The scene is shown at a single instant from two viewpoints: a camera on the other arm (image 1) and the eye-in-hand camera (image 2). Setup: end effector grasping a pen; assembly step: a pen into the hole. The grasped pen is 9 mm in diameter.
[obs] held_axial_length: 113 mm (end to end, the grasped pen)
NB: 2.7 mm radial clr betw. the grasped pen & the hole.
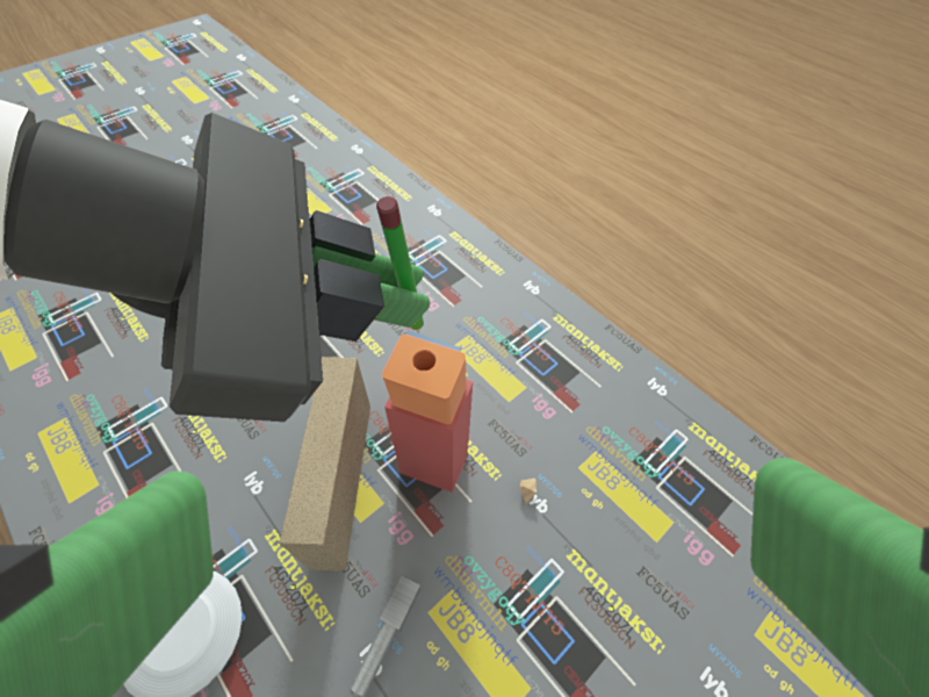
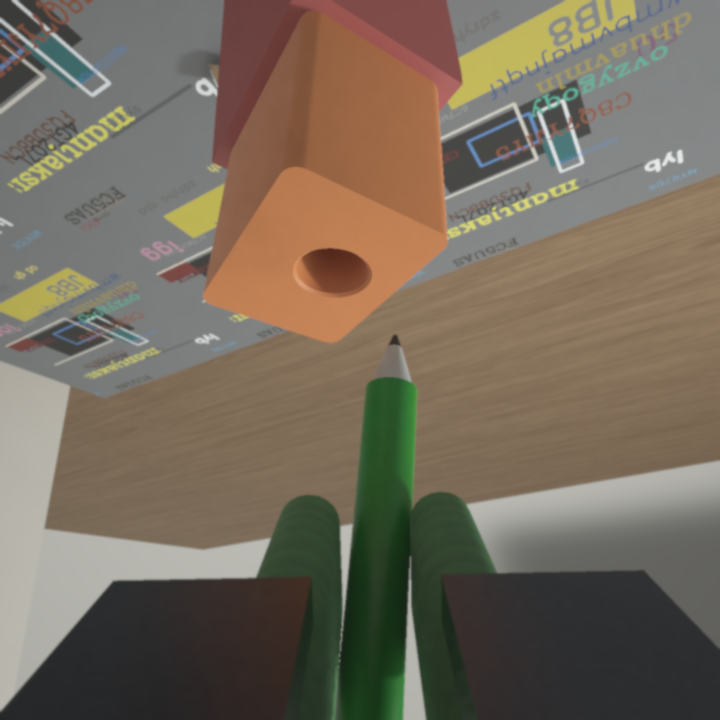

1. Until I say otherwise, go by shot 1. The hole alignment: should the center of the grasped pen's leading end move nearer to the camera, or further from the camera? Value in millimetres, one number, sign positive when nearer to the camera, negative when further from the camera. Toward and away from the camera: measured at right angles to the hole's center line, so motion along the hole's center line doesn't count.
12.3
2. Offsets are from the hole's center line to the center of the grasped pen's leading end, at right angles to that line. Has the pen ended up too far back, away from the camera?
Yes
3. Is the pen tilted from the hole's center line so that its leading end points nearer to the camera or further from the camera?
further
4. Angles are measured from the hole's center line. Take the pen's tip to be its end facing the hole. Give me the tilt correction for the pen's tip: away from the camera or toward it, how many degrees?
Toward the camera, 4°
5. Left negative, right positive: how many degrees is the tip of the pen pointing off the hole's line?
2°
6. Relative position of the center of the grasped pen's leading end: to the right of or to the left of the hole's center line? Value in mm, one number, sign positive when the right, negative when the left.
-0.4
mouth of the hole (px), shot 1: (424, 360)
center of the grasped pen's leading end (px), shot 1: (418, 332)
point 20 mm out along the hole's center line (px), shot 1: (421, 344)
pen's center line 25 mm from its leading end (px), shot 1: (413, 311)
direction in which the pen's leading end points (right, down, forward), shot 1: [0.03, 0.43, 0.90]
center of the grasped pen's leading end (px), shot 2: (395, 335)
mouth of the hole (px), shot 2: (332, 274)
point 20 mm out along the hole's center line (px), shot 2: (327, 362)
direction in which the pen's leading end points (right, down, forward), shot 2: [0.09, -0.85, 0.52]
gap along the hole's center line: 14.3 mm
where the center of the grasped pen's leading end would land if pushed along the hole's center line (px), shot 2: (394, 274)
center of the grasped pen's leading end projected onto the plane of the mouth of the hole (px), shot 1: (420, 343)
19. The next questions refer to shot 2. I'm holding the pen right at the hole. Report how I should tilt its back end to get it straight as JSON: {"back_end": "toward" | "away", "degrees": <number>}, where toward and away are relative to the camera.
{"back_end": "away", "degrees": 2}
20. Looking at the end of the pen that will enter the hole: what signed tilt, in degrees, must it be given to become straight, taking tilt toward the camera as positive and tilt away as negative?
2°
